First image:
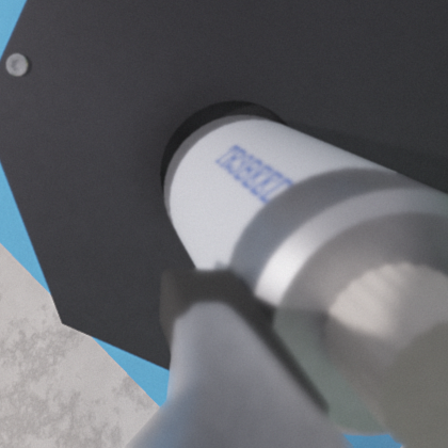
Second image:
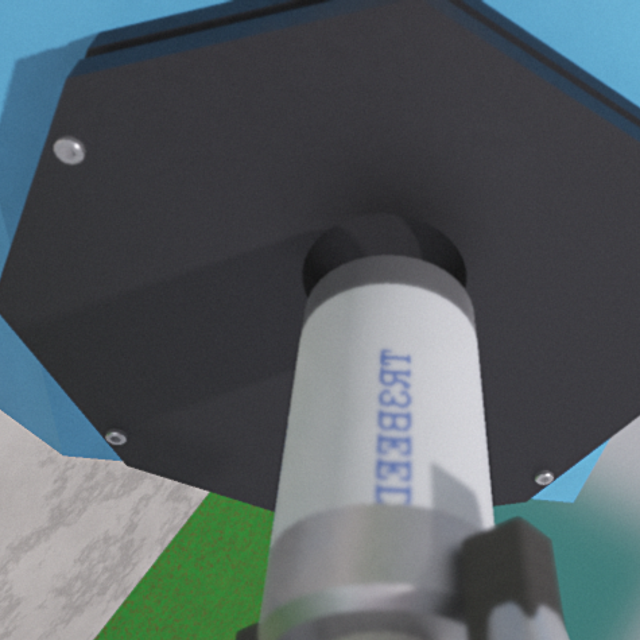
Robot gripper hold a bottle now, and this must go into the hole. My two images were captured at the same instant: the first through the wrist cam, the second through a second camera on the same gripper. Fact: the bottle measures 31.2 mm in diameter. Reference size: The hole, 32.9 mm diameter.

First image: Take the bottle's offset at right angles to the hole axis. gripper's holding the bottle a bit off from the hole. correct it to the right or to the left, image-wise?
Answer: to the right
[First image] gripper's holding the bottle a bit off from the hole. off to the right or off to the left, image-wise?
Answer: to the left
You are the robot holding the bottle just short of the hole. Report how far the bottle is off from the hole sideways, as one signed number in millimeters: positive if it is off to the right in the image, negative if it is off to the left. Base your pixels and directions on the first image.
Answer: -2.1 mm
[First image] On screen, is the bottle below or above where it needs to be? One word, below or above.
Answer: below
